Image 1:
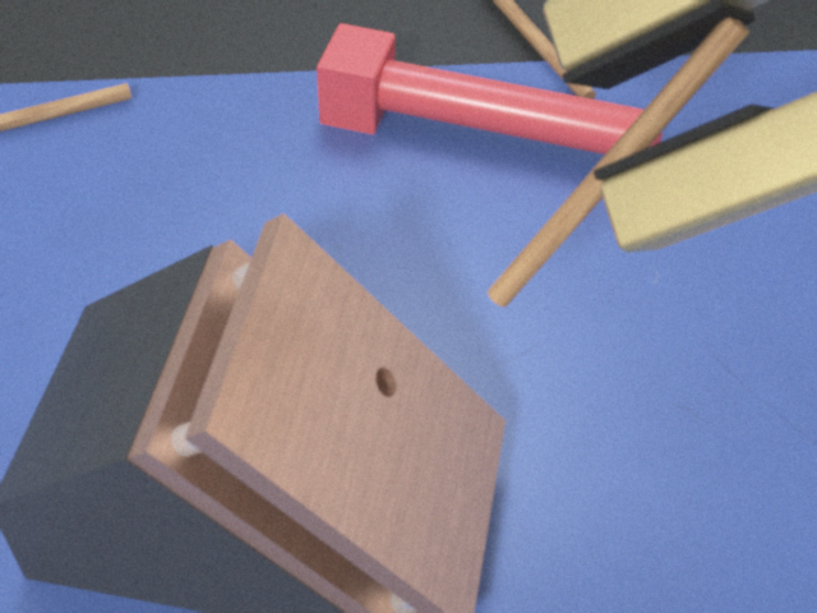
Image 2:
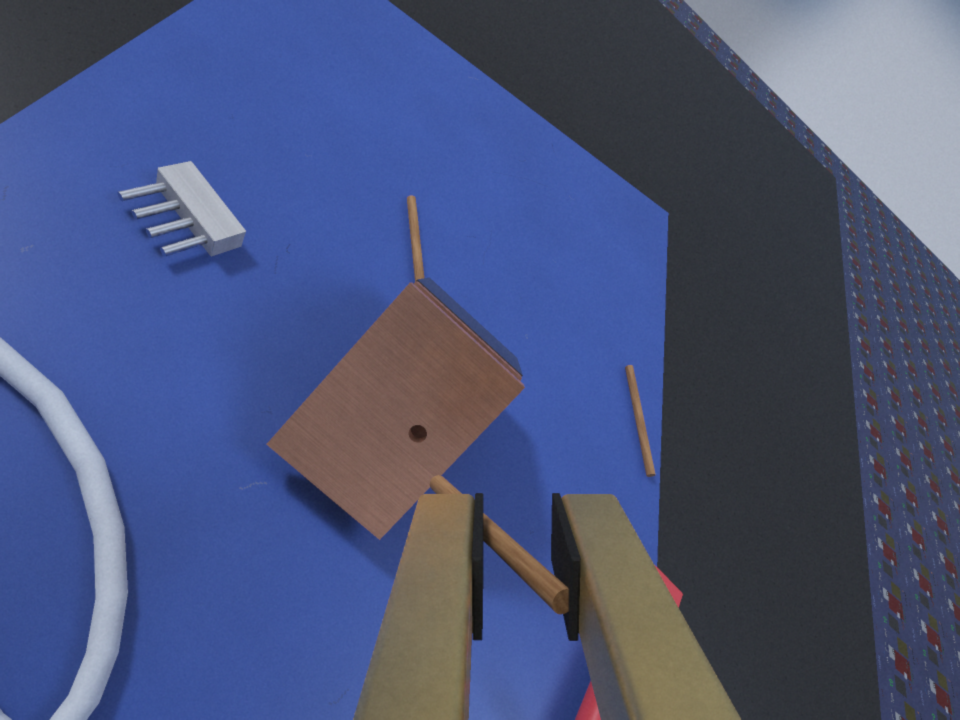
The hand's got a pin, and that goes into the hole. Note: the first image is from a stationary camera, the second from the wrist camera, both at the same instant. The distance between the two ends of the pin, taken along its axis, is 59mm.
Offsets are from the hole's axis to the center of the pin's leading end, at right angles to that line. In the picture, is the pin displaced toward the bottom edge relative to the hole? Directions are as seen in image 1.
No

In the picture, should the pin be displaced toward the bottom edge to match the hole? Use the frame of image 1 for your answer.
Yes

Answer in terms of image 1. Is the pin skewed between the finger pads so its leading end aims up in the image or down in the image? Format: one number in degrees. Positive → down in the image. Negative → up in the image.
25

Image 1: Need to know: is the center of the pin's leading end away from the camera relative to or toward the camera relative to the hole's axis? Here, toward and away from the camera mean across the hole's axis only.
away

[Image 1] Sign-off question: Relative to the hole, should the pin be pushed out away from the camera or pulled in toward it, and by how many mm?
In toward the camera, 6.8 mm

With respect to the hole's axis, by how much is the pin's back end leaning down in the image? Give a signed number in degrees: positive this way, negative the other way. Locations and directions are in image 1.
-25

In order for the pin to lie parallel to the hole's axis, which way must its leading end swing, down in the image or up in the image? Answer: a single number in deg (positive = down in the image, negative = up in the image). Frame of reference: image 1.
-25
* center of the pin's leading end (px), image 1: (497, 297)
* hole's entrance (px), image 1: (386, 382)
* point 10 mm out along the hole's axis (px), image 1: (430, 367)
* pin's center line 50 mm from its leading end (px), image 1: (697, 69)
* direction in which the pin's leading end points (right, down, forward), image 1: [-0.56, 0.67, 0.49]
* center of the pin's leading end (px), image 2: (437, 483)
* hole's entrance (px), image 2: (417, 433)
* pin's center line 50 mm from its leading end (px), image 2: (536, 576)
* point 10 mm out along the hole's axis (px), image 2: (413, 444)
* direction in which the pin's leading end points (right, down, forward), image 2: [-0.42, -0.13, 0.90]
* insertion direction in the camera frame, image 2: [0.01, -0.16, 0.99]
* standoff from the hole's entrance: 23.1 mm
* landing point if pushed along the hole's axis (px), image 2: (444, 453)
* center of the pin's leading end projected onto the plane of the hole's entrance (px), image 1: (393, 336)

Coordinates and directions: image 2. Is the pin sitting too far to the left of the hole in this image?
No
